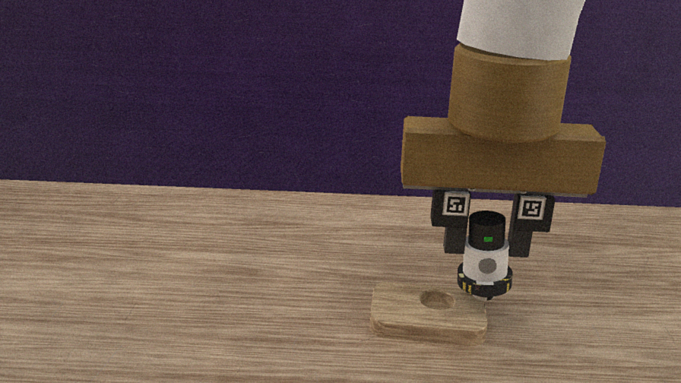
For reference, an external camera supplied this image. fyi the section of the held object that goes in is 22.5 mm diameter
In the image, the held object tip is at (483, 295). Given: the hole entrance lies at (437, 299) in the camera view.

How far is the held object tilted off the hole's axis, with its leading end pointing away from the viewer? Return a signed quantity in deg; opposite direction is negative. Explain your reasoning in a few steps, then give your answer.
If it were straight, the held object would be seen about 58° from end-on
It's seen about 58° from end-on
Its top leans 58 - 58 = 0°
Final answer: 0

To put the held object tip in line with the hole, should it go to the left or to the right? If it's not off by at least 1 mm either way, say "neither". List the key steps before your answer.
Leading end at (483, 295), hole at (437, 299)
Gap along the axis ≈ 7.5 mm
Pushed straight in, it lands at (482, 303)
Its miss has a component of 45.6 px to the right
Scale that way ≈ 1.37 px/mm
Offset = 45.6 / 1.37 = 33.3 mm
Final answer: left

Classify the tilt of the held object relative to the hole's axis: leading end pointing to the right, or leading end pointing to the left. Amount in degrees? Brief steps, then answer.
Leading end at (483, 295)
50 mm back along its center line: (486, 234)
If it were straight, that would be at (492, 235)
The difference has a component of 5.6 px to the left
At about 1.45 px/mm, that's 5.6 / 1.45 = 3.9 mm
Its top leans asin(3.9 / 50) = 4° that way, so its leading end points to the right
Final answer: right, 4°
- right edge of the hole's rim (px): (454, 301)
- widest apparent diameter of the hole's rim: 34 px
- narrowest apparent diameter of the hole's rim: 19 px
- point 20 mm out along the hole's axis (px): (439, 276)
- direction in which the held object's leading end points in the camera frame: [0.04, 0.92, 0.39]
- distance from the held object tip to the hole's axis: 33.5 mm
